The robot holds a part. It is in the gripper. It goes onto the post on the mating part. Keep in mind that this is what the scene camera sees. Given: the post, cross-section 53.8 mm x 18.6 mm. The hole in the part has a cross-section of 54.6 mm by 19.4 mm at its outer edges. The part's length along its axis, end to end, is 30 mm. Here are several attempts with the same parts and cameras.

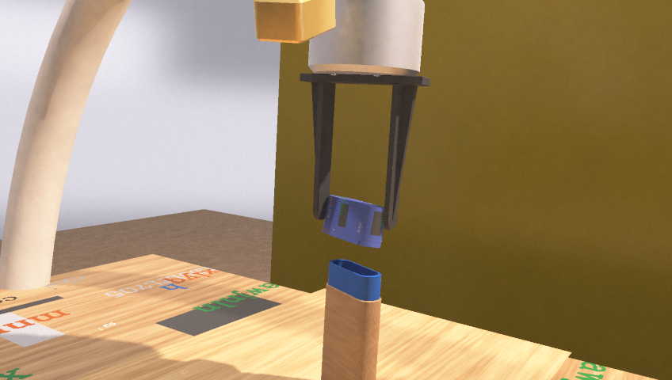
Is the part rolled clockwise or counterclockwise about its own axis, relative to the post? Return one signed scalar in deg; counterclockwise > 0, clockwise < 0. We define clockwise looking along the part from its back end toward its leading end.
1

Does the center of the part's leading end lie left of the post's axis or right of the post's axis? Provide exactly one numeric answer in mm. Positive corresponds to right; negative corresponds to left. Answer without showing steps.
-4.5

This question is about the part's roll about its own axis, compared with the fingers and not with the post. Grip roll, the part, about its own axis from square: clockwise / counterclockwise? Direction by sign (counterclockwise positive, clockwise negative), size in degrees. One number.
-28

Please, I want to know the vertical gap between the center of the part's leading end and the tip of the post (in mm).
19.8 mm

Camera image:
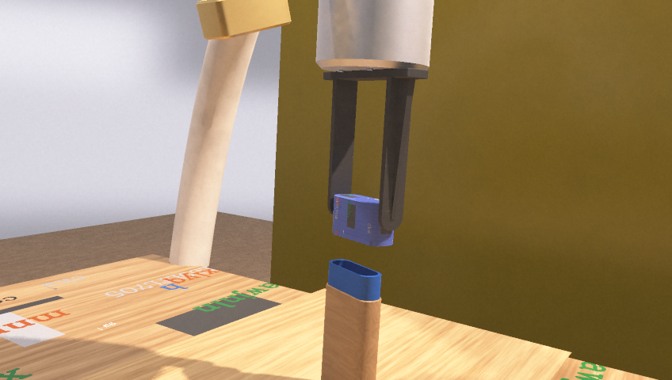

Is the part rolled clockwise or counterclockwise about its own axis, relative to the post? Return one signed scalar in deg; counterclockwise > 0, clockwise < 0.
2

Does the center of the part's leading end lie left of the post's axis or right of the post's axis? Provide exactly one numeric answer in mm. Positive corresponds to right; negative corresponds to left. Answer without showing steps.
4.0

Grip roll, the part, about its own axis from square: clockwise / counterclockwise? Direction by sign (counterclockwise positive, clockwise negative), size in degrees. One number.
0

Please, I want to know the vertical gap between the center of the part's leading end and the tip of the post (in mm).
22.7 mm

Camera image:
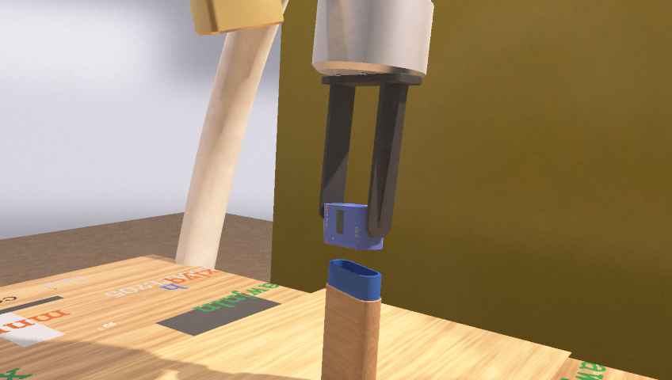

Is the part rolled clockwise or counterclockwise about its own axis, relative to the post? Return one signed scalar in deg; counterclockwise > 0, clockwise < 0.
-2

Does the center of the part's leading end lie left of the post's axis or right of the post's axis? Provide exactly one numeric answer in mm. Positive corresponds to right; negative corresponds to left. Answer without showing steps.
-2.8

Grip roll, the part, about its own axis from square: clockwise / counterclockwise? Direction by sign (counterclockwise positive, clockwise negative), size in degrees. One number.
0

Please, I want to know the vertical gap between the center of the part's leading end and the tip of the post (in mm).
18.8 mm

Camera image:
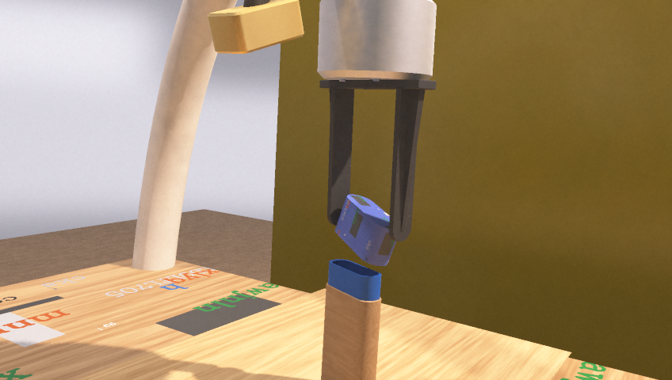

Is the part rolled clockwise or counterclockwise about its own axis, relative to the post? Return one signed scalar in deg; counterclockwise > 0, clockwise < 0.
-3

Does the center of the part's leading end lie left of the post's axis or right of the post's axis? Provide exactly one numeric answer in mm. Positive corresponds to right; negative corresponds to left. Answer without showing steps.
3.6

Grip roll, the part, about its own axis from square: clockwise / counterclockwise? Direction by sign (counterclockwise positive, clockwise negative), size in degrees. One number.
-11

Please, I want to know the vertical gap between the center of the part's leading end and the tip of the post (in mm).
16.4 mm

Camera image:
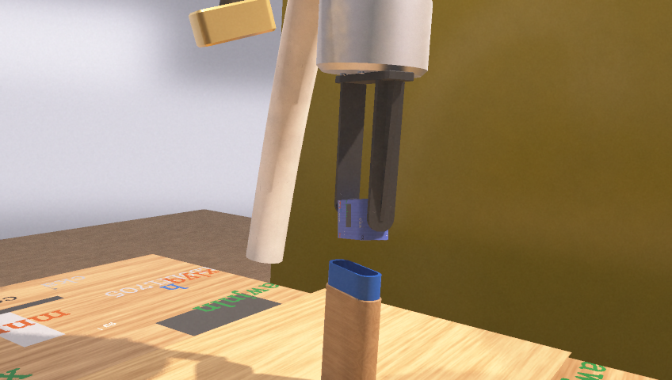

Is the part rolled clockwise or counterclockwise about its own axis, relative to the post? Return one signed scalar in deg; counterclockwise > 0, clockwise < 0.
-13

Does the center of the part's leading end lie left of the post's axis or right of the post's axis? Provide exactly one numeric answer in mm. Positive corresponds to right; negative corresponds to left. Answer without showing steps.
4.5

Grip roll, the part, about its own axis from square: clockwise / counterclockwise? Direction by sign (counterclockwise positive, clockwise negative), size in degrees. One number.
0

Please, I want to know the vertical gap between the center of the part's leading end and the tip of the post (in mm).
21.2 mm

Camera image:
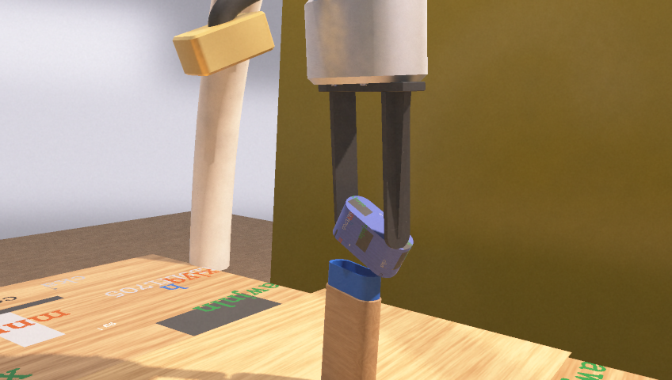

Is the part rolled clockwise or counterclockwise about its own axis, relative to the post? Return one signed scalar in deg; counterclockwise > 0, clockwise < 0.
20

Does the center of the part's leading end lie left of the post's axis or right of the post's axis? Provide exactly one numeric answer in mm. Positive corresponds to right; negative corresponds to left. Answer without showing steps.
6.9

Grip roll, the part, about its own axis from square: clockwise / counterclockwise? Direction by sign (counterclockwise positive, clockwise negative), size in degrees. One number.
19

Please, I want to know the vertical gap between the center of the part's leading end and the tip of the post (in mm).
15.6 mm

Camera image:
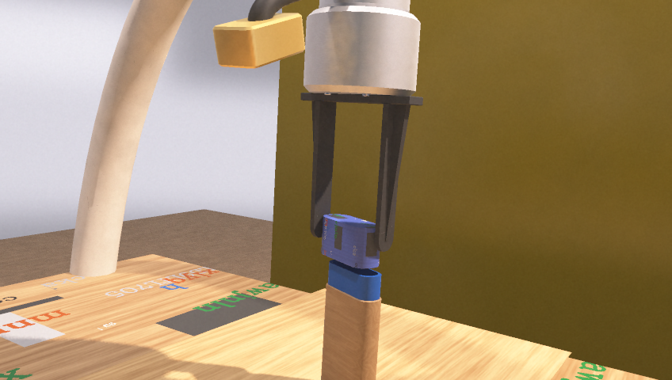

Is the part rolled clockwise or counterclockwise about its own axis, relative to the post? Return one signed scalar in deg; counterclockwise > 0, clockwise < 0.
-1

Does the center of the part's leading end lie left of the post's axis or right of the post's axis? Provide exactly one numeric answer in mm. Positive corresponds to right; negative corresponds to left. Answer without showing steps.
-4.5

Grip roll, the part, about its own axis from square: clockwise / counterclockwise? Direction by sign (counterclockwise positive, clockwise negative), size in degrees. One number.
-19

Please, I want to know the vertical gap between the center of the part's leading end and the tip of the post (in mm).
5.1 mm
